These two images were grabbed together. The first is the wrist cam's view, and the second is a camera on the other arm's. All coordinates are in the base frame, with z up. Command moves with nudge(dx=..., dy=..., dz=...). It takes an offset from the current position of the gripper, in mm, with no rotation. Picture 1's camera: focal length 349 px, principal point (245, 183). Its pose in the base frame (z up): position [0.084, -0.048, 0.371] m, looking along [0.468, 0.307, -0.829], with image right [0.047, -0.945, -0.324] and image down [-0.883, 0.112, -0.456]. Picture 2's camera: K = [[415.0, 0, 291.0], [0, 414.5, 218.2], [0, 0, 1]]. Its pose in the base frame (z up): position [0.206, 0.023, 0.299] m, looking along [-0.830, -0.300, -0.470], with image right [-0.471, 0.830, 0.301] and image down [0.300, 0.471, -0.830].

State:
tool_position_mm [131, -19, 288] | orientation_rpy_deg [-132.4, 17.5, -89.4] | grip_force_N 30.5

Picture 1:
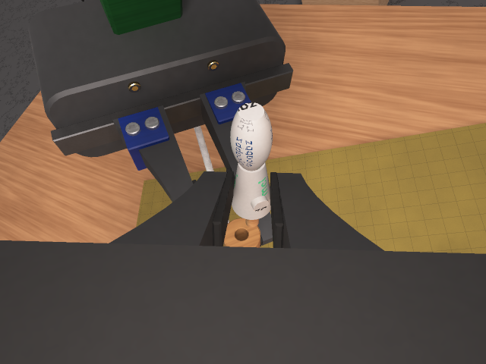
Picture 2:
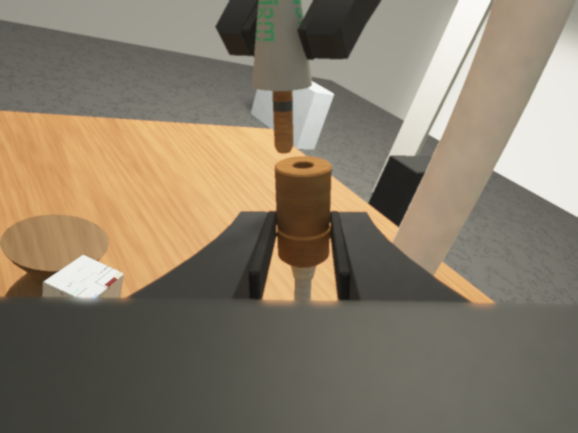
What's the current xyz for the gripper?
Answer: [131, -19, 288]
